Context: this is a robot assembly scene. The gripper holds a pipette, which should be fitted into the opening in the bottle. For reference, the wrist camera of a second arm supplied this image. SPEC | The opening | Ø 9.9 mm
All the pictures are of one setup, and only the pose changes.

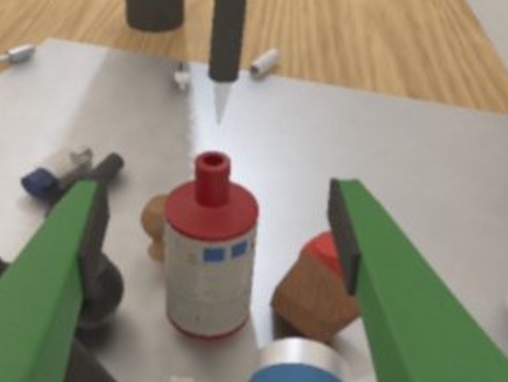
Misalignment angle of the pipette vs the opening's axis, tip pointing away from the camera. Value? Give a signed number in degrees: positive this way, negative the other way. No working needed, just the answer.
-9

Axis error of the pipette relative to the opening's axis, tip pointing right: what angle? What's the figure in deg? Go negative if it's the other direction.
-3

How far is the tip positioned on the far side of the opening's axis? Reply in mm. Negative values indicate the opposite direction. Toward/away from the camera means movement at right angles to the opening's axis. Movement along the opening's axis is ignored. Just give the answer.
-1
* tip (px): [218, 123]
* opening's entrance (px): [213, 160]
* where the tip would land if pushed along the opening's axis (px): [217, 161]
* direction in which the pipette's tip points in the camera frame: [-0.09, 0.89, 0.44]
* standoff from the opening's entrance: 20 mm

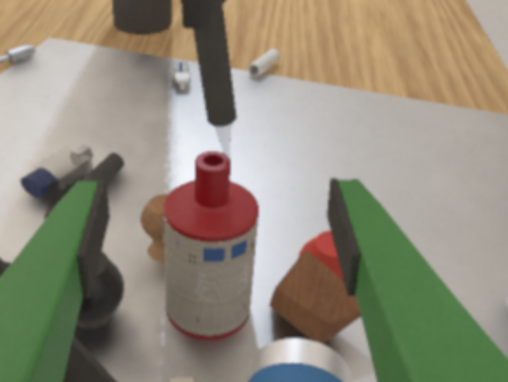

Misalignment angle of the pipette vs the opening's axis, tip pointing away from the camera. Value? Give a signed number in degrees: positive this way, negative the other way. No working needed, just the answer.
-2

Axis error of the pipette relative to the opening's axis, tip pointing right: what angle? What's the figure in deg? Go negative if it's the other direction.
9

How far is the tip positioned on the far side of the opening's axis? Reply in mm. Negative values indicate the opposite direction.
0
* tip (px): [227, 159]
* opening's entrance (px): [213, 160]
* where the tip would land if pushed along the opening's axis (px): [227, 160]
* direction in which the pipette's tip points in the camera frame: [0.13, 0.84, 0.53]
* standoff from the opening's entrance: 0 mm

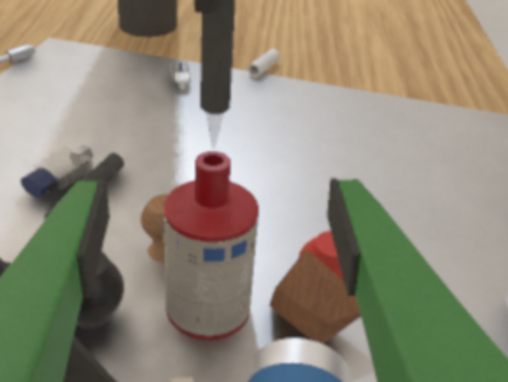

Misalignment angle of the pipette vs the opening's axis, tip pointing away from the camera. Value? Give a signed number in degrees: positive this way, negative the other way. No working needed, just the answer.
0

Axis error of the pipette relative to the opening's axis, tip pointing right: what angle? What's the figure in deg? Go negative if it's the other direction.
0

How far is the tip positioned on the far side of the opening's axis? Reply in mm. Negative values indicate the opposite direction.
0
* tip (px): [213, 147]
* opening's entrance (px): [213, 160]
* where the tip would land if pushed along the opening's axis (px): [213, 160]
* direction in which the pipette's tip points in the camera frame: [-0.03, 0.82, 0.57]
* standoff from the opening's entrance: 7 mm

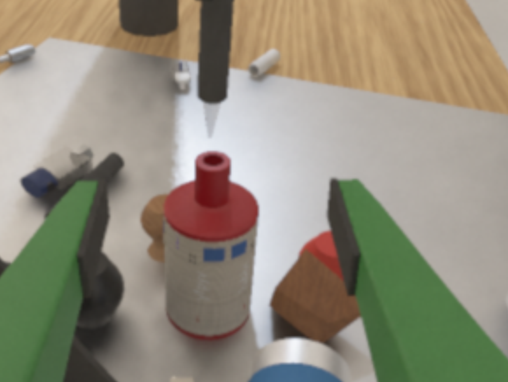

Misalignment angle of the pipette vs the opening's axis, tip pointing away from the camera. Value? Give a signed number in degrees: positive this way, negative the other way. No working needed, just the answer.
0

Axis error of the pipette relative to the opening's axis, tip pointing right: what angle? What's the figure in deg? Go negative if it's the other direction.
-1

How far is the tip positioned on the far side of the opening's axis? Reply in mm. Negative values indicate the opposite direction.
2
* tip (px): [209, 137]
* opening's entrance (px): [213, 160]
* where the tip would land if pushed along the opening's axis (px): [209, 157]
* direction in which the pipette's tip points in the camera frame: [-0.05, 0.82, 0.57]
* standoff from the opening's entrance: 11 mm

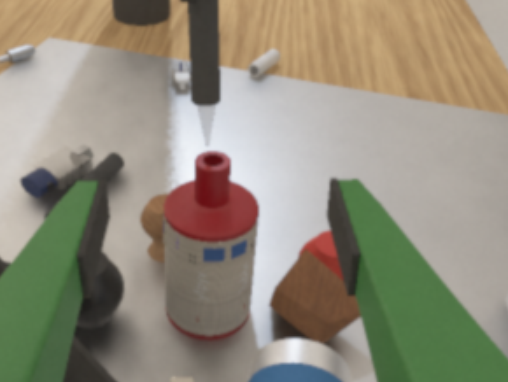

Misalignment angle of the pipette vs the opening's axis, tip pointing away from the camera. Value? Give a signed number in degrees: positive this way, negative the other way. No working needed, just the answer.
-16

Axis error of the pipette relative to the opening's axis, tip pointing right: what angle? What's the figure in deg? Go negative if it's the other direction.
3

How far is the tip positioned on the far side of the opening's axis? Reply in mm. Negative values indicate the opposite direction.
4
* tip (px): [207, 146]
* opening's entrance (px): [213, 160]
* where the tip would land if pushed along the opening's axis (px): [207, 154]
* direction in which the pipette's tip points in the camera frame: [0.03, 0.95, 0.33]
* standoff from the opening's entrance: 4 mm

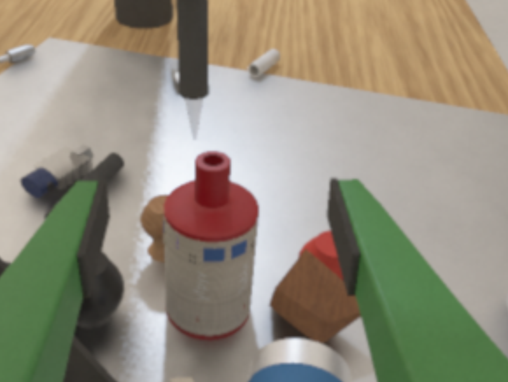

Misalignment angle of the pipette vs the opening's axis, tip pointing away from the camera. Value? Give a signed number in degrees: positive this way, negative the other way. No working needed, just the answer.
-13

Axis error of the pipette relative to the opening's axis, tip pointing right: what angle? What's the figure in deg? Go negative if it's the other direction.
2

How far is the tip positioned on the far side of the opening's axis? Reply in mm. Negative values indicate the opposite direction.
5
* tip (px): [194, 139]
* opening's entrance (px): [213, 160]
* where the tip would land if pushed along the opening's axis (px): [194, 154]
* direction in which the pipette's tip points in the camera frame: [0.01, 0.93, 0.38]
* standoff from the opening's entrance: 8 mm

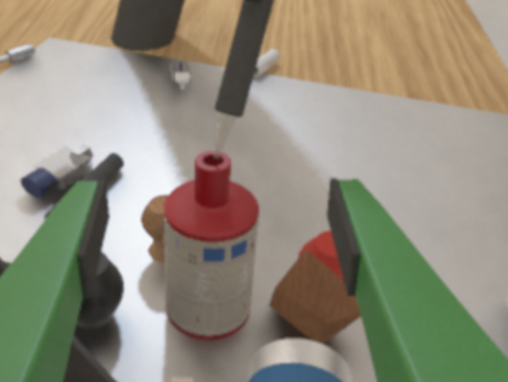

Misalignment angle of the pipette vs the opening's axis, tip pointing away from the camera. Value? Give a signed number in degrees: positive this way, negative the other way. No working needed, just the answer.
-27

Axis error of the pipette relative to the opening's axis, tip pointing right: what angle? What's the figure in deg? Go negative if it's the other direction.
-13

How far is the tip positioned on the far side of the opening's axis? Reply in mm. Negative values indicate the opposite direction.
-2
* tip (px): [216, 157]
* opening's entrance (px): [213, 160]
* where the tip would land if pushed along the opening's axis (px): [216, 162]
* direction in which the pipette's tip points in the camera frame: [-0.26, 0.96, 0.14]
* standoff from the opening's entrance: 3 mm

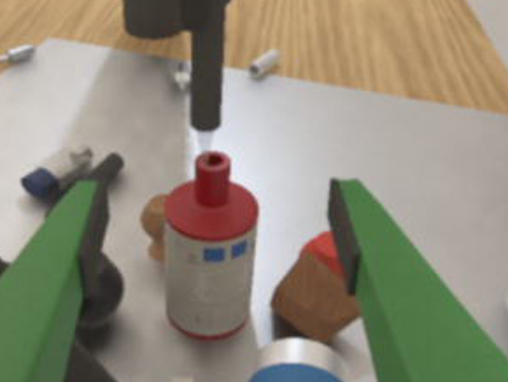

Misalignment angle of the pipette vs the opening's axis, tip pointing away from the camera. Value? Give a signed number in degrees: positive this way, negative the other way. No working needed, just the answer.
0

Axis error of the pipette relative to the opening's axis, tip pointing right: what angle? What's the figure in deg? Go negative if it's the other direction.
0

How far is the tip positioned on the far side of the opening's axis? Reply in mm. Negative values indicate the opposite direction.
-7
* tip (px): [204, 165]
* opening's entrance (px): [213, 160]
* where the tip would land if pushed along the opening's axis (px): [204, 169]
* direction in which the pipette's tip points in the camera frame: [-0.03, 0.82, 0.57]
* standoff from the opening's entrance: 2 mm
